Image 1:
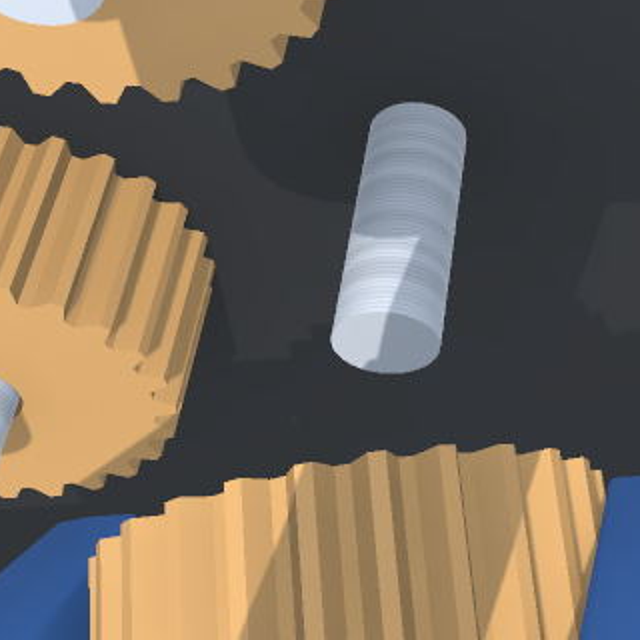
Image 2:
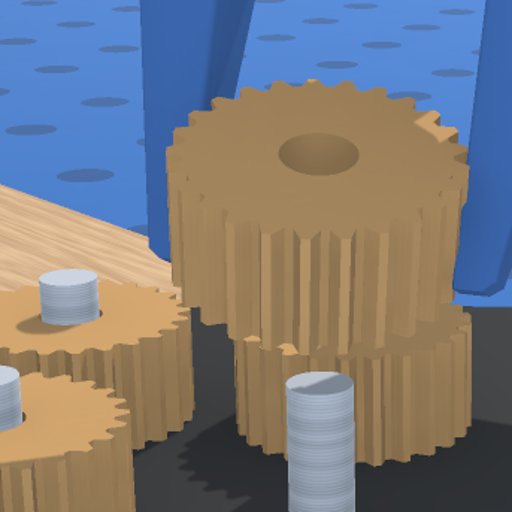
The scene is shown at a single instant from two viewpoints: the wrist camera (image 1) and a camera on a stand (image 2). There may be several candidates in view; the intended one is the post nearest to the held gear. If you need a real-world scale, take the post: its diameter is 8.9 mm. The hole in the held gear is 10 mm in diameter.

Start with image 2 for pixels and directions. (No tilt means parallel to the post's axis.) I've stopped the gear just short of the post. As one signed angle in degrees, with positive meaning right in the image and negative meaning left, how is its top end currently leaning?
2°
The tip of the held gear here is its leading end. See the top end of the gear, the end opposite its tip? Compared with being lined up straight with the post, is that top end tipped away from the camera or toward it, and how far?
Toward the camera, 19 degrees.
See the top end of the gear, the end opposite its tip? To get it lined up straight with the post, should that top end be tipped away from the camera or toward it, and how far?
Away from the camera, 19 degrees.
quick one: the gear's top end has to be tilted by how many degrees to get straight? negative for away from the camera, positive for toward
-19°
